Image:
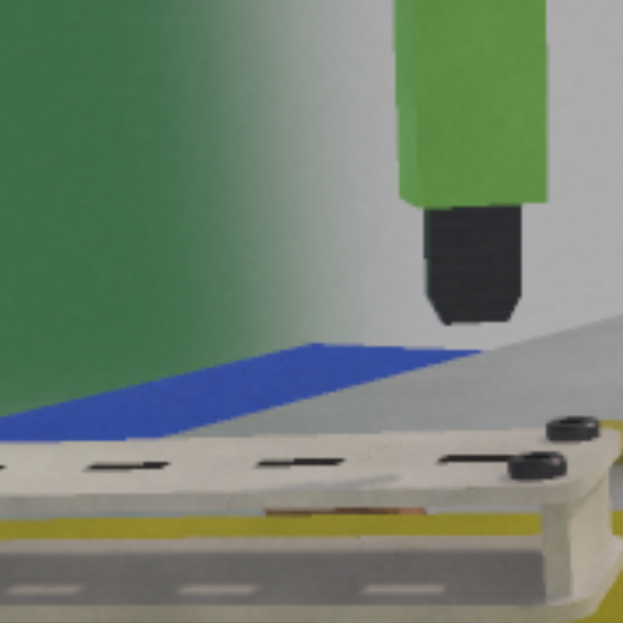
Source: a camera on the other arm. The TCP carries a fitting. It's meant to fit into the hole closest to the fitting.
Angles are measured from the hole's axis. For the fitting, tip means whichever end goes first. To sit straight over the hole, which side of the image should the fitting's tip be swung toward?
Right
